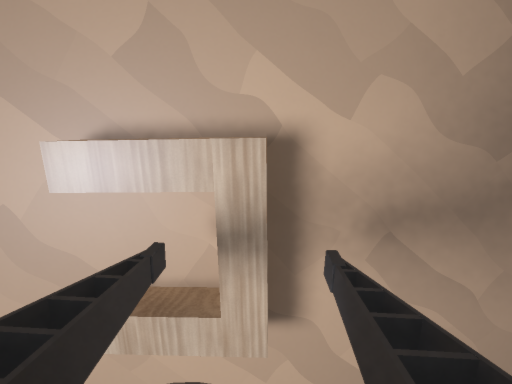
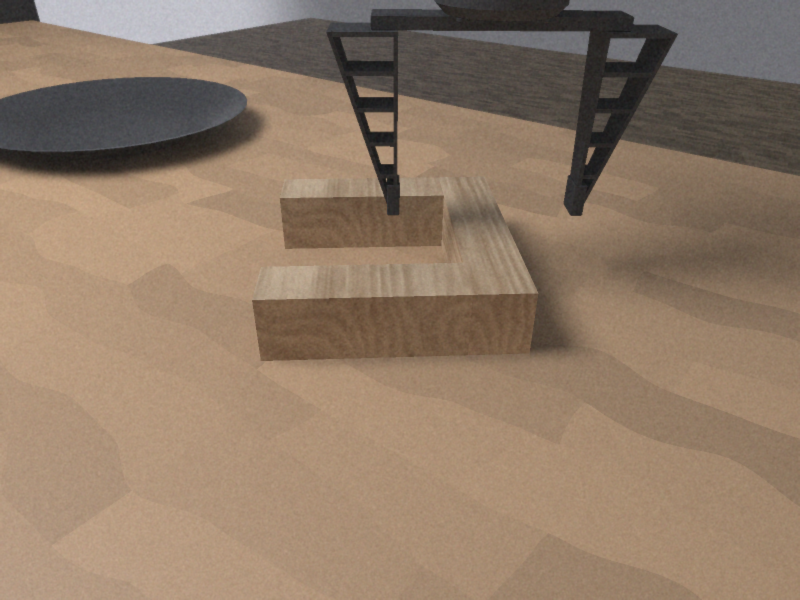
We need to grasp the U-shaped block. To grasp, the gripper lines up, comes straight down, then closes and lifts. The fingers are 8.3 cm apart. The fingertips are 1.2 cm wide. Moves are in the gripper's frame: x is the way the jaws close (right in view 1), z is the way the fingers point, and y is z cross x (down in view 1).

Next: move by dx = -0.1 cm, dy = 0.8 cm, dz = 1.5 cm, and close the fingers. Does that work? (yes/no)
yes

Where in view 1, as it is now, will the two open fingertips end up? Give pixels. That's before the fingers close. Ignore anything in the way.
(173, 255) and (315, 262)

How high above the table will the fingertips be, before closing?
2.2 cm

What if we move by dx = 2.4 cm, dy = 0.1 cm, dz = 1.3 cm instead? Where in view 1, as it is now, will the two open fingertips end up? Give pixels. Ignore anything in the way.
(215, 248) and (362, 255)
